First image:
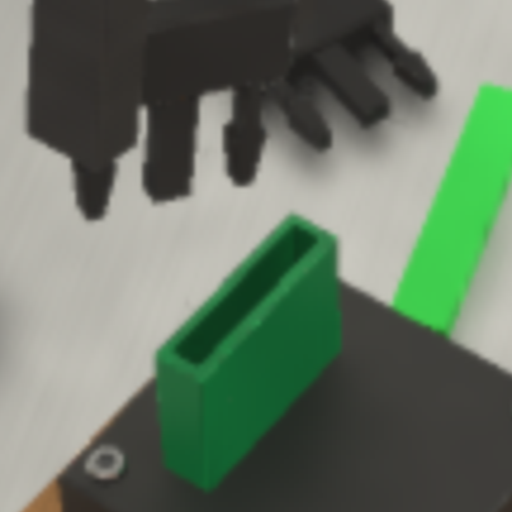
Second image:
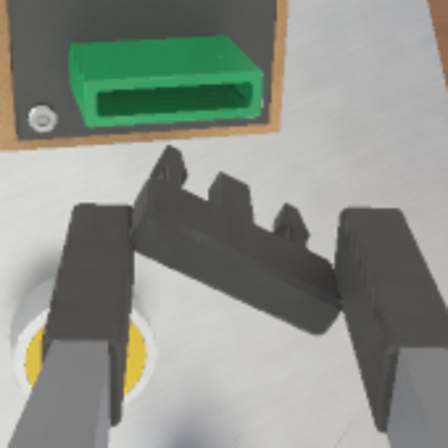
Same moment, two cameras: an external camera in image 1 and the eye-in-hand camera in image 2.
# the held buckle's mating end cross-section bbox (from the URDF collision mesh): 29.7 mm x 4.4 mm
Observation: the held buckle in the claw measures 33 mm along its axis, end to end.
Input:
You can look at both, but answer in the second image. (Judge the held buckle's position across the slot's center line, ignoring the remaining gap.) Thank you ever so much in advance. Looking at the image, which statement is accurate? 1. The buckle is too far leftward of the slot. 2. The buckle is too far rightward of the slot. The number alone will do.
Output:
2
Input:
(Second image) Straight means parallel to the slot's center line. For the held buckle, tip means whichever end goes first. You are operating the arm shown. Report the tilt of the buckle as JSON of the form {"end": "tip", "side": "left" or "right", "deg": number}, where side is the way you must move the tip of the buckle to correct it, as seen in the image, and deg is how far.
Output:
{"end": "tip", "side": "left", "deg": 12.6}
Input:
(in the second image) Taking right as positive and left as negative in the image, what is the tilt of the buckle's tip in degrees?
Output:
12.6°
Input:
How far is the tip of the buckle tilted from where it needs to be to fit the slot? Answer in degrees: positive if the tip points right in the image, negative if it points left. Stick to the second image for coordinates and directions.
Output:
+12.6°
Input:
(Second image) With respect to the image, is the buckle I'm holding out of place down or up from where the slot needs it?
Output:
down
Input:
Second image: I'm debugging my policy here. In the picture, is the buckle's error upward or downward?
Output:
Downward
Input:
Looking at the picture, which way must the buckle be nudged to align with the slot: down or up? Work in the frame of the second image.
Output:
Up
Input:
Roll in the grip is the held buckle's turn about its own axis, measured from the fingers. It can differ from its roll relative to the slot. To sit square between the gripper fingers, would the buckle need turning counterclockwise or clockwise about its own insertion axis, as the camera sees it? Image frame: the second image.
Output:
Counterclockwise
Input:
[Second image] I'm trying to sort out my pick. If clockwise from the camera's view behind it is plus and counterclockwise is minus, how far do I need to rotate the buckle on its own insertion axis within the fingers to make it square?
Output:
-27.1°
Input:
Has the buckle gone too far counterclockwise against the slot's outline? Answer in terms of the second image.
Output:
No
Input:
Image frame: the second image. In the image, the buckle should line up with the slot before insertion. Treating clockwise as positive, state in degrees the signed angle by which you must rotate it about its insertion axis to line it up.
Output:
-27.1°
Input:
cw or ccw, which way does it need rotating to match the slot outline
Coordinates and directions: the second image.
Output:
ccw
